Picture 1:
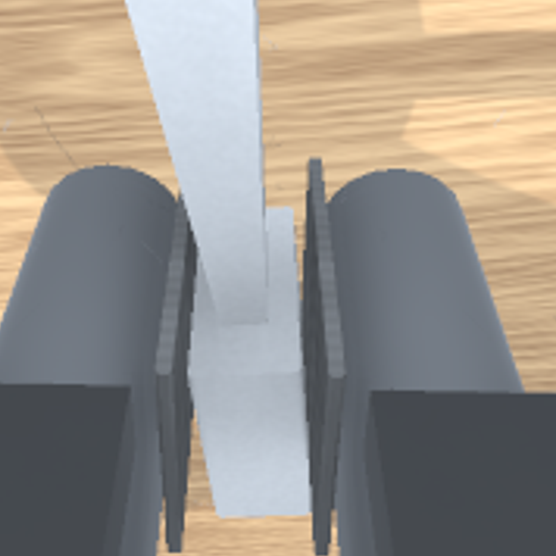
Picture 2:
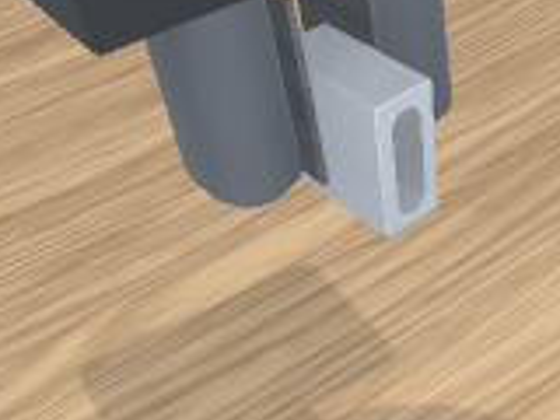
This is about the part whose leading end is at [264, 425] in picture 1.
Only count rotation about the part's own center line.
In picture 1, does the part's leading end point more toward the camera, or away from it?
Away
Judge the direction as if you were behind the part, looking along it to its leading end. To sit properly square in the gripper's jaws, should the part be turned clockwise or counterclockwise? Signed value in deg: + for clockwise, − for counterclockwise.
0
